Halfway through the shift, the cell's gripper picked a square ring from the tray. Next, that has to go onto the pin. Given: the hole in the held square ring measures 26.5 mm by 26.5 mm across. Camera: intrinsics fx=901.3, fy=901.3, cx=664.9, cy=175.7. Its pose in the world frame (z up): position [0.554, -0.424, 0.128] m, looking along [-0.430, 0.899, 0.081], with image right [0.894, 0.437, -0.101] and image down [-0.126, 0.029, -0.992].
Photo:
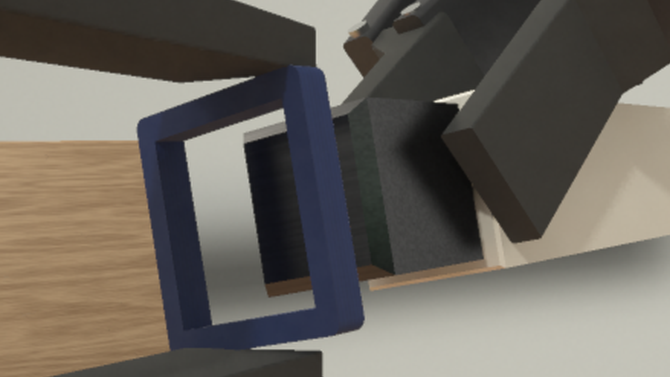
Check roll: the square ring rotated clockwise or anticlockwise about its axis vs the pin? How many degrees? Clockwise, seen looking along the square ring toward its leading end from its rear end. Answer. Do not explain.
0°
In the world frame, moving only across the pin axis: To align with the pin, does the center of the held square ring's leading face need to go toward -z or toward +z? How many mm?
2 mm +z
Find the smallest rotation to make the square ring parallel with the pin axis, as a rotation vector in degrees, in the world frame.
[0, 0, 3]
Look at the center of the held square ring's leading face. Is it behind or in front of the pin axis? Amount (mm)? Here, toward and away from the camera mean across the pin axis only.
1 mm behind
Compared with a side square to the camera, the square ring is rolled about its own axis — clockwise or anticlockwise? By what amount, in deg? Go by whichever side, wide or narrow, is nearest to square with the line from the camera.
6° anticlockwise
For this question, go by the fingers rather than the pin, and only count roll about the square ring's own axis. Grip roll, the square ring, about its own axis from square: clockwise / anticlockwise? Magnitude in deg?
8° anticlockwise
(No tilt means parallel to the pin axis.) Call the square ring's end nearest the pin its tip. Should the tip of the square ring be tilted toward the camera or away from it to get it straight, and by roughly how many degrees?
Away from the camera, 3°
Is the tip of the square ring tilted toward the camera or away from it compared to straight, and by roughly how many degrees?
Toward the camera, 3°
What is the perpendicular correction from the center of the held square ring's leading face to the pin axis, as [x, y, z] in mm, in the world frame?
[1.3, -0.1, 1.6]
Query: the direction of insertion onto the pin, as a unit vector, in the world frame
[0.00, 1.00, 0.06]
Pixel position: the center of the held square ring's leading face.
(259, 217)
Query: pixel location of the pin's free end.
(304, 201)
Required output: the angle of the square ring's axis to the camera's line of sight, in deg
53
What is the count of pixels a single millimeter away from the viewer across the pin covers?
5.1
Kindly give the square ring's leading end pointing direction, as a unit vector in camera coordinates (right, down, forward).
[0.47, -0.04, 0.88]
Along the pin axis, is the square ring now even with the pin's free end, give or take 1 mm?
no
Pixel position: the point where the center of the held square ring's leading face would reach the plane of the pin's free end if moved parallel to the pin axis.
(299, 214)
